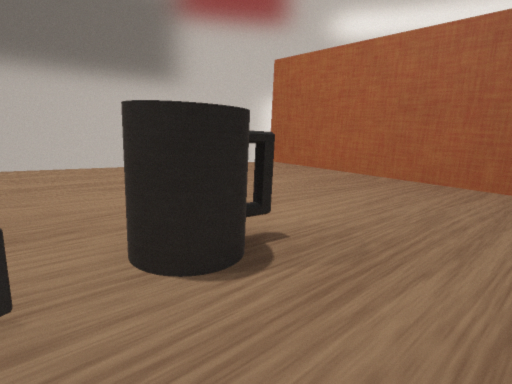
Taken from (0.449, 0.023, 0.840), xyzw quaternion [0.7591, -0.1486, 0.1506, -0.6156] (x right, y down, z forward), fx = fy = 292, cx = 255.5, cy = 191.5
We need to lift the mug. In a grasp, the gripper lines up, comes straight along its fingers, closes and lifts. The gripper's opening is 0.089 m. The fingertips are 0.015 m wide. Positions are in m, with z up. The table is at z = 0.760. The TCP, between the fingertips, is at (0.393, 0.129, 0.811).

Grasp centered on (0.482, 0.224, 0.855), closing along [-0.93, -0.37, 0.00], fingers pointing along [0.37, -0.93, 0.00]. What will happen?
It's held firmly, and lifts cleanly.
